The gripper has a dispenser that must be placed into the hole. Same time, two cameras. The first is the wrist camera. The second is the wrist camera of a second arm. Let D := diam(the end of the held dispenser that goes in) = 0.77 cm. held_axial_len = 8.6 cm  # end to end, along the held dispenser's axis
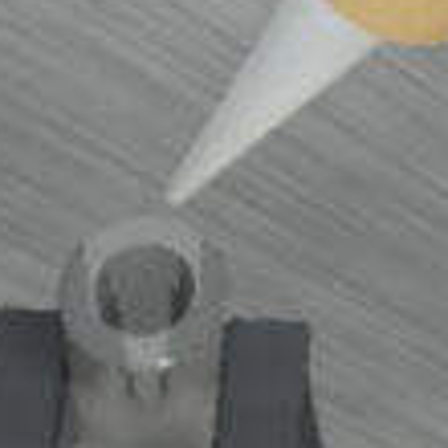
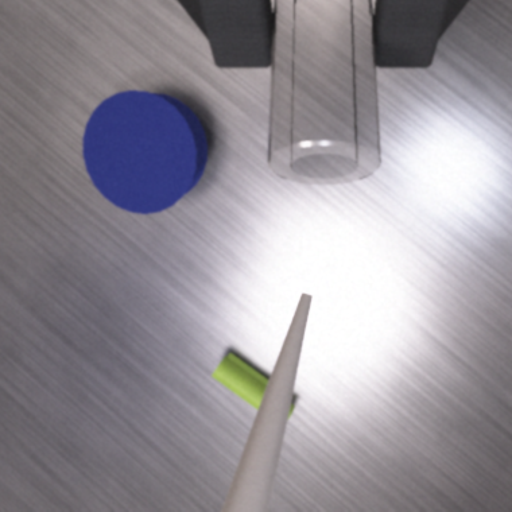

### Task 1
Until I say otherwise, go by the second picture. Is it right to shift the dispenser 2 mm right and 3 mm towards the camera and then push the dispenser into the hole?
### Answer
No. Swing the dispenser's back end 16° right, pivoting on its tip. Then make that move, and push it straight in.
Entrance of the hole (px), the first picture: (144, 289)
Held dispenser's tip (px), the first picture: (175, 194)
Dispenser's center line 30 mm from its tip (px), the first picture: (306, 46)
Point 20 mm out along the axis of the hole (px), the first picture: (142, 206)
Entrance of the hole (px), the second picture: (324, 166)
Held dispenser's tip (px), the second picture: (307, 293)
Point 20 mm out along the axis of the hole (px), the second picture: (325, 338)
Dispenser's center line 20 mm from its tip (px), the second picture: (252, 484)
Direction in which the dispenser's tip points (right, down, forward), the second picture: [0.27, -0.88, 0.39]
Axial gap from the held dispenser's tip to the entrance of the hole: 15 mm
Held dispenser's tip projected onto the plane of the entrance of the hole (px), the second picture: (308, 176)
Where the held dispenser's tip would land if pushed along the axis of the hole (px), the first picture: (173, 256)
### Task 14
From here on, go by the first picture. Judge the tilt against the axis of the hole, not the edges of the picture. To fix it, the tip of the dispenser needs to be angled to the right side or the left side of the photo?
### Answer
It needs to be angled to the right side.
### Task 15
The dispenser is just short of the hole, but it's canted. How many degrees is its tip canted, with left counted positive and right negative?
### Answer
+16°
